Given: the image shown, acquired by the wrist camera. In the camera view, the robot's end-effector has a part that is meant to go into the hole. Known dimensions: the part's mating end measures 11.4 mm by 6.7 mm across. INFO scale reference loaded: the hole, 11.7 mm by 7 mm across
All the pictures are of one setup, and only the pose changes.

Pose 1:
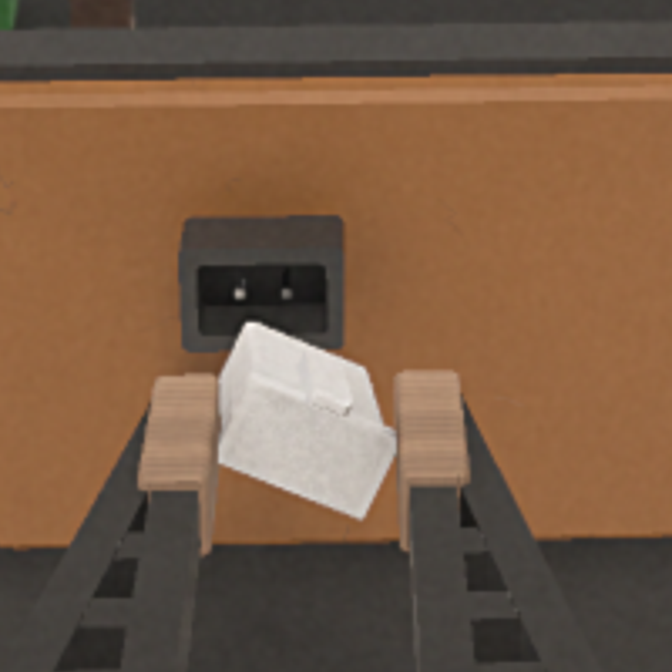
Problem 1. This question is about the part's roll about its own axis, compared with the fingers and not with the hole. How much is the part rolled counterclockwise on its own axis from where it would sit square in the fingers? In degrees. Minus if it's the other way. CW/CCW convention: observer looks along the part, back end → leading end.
-26

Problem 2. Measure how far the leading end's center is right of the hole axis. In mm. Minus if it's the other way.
3.0

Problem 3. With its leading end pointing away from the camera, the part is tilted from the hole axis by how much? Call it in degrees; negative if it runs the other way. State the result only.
7

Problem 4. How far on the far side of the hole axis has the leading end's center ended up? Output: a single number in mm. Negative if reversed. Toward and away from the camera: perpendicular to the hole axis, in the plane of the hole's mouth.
1.7

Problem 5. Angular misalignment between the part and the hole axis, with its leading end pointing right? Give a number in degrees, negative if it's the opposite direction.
-5
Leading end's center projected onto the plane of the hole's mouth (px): (294, 319)
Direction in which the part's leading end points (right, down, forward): [-0.12, -0.26, 0.96]
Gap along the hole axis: 12.2 mm

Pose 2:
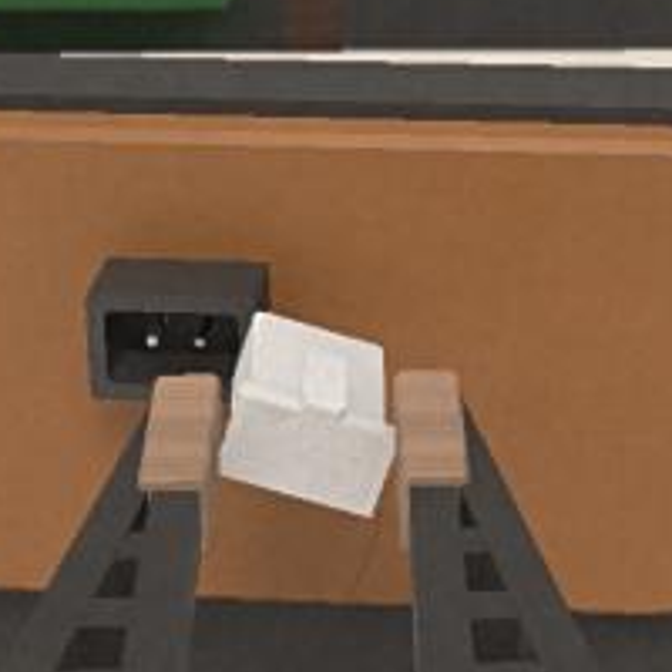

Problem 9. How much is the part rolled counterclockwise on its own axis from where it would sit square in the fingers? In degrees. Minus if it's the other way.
-19

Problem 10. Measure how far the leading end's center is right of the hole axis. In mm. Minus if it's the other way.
11.3

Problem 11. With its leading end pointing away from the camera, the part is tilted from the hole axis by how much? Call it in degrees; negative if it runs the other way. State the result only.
2

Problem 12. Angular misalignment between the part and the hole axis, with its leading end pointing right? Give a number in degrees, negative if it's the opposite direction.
-6
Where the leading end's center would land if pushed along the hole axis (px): (310, 357)
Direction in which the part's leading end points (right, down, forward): [-0.03, -0.37, 0.93]
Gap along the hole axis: 0.8 mm

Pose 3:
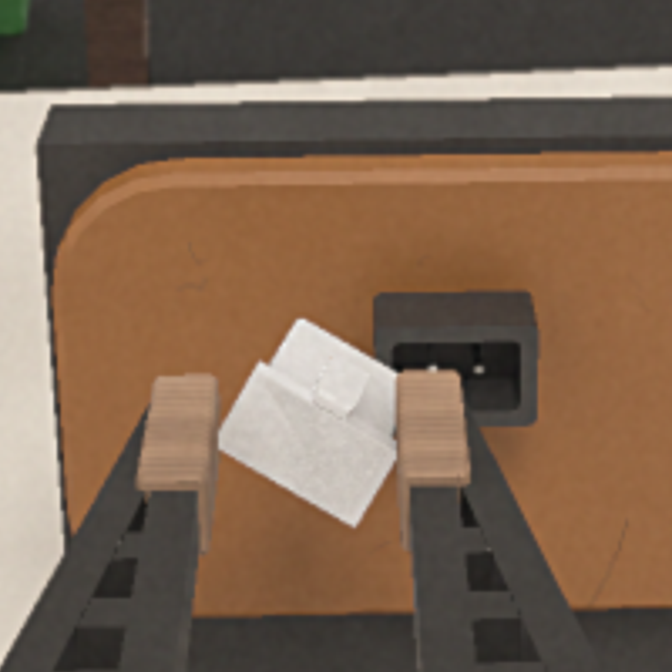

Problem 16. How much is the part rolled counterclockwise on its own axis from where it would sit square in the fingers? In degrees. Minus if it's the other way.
-30

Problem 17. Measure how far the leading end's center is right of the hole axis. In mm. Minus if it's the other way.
-10.3

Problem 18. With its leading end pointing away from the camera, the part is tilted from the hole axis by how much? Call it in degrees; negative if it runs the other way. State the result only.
8

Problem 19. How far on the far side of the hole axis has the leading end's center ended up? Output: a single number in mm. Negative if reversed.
-5.4

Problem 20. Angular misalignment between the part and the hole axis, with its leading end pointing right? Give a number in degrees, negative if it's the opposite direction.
8
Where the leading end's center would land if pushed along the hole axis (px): (339, 329)
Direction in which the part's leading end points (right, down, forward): [0.12, -0.23, 0.96]
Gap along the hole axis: 10.6 mm

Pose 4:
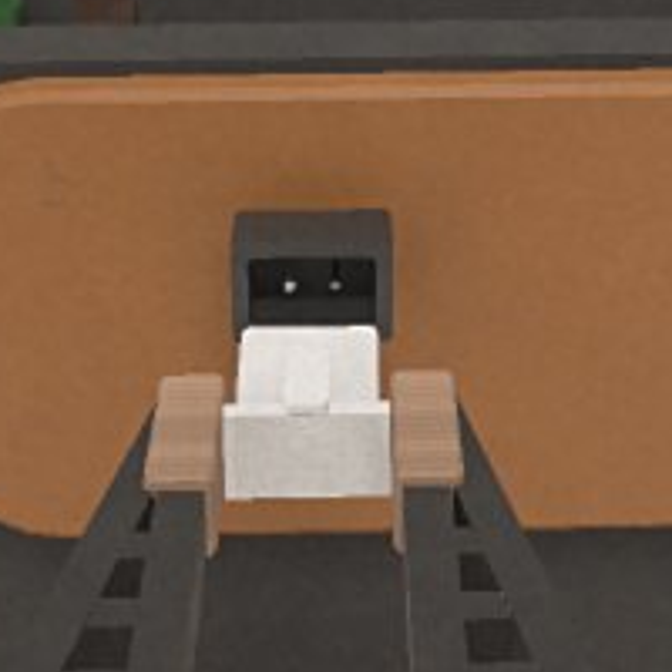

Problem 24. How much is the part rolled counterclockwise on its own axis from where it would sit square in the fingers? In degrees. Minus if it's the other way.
0

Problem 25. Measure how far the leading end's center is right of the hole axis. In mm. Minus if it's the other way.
0.0

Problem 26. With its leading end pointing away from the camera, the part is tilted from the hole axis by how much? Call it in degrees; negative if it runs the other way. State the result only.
0

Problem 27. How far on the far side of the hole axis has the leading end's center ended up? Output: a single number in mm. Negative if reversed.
0.0

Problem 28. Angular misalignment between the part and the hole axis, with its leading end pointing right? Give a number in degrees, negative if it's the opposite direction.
0
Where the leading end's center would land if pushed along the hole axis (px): (312, 292)
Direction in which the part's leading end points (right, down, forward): [-0.03, -0.37, 0.93]
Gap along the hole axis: 14.7 mm

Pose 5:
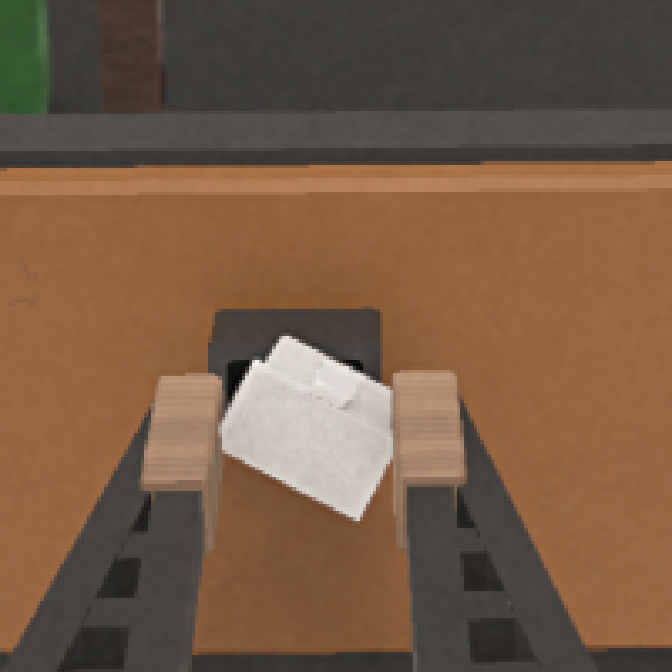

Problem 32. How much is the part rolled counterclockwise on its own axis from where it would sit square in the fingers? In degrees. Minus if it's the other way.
-28

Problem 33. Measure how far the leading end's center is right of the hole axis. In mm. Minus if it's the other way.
2.5

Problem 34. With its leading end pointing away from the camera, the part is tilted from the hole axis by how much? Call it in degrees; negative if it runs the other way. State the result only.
12

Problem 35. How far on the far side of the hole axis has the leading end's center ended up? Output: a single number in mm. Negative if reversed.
-0.7

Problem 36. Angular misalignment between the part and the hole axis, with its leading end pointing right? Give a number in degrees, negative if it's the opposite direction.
5
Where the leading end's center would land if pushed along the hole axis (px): (325, 391)
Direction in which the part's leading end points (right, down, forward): [0.05, -0.12, 0.99]
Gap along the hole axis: 1.4 mm

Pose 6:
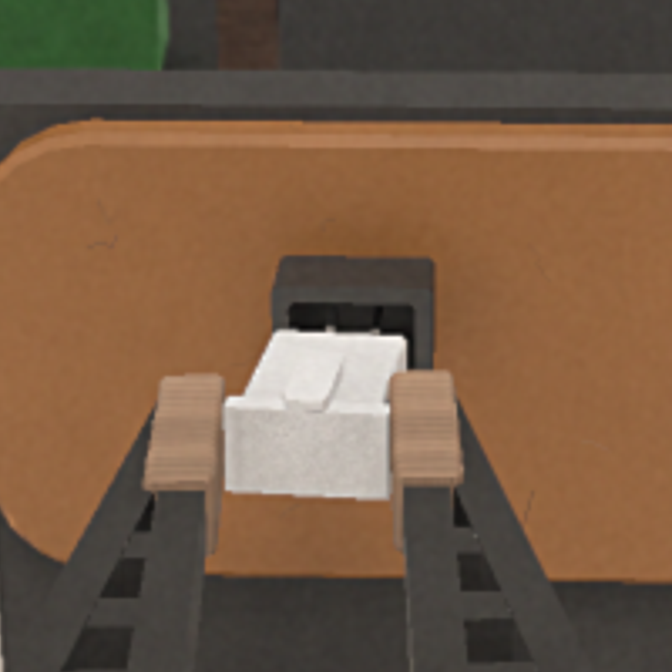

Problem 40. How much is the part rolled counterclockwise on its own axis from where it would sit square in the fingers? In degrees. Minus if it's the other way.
0

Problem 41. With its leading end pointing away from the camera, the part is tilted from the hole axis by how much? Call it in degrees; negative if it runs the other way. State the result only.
1

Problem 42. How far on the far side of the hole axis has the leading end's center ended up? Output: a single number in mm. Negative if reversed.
-3.8

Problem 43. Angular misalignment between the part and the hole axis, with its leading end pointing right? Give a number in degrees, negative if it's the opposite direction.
5
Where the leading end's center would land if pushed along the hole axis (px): (351, 299)
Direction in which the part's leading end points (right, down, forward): [0.12, -0.32, 0.94]
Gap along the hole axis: 15.3 mm

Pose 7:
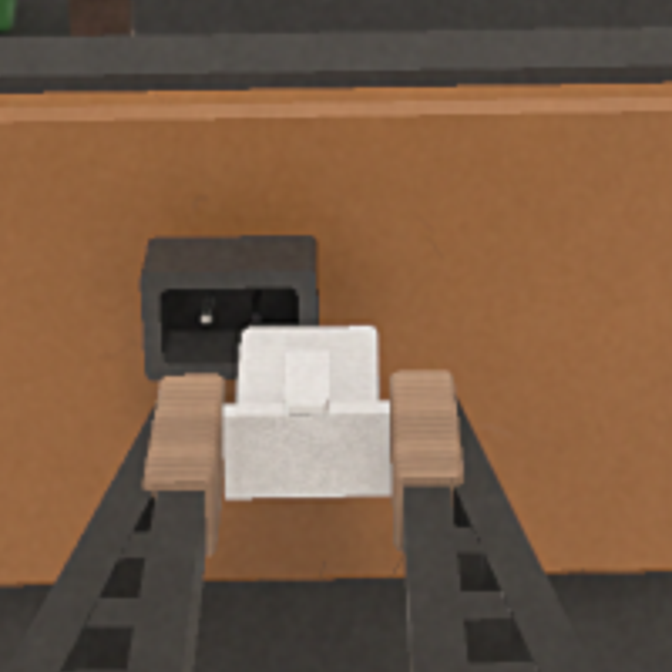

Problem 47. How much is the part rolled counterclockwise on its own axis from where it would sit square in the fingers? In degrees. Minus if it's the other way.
0

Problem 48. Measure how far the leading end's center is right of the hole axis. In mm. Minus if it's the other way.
7.0

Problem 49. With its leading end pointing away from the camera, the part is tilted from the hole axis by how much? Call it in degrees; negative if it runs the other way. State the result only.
0

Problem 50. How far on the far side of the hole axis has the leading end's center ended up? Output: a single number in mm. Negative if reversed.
2.6

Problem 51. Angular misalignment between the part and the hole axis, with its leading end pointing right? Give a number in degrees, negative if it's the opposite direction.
0
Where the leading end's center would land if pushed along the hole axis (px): (310, 359)
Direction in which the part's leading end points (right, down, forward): [-0.03, -0.37, 0.93]
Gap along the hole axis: 0.5 mm

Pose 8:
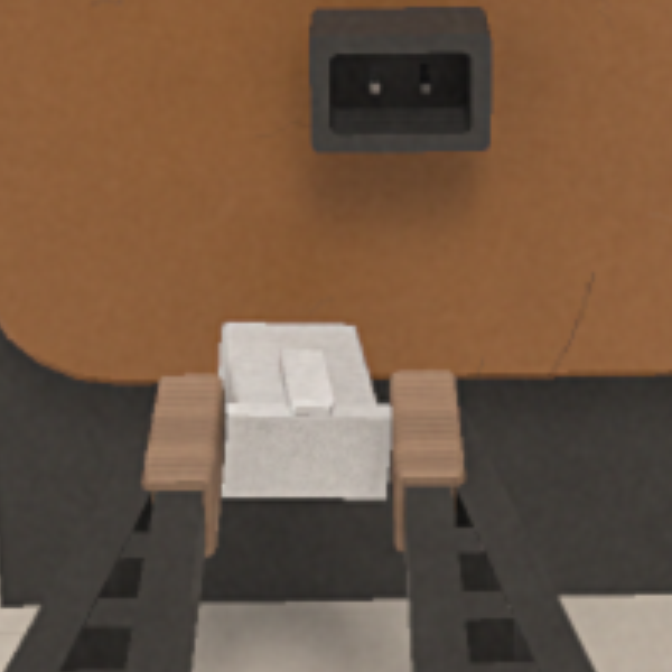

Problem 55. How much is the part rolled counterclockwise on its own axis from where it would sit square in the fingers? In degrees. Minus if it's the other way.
-6

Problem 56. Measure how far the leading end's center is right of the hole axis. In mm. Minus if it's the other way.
-9.5

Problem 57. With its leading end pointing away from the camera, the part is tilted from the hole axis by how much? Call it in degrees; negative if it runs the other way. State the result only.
-2

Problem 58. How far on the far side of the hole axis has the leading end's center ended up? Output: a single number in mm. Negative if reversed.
23.2

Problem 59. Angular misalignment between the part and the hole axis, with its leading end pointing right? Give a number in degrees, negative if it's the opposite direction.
-7
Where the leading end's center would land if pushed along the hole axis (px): (287, 353)
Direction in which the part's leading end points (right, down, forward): [-0.15, -0.40, 0.91]
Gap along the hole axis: 0.9 mm
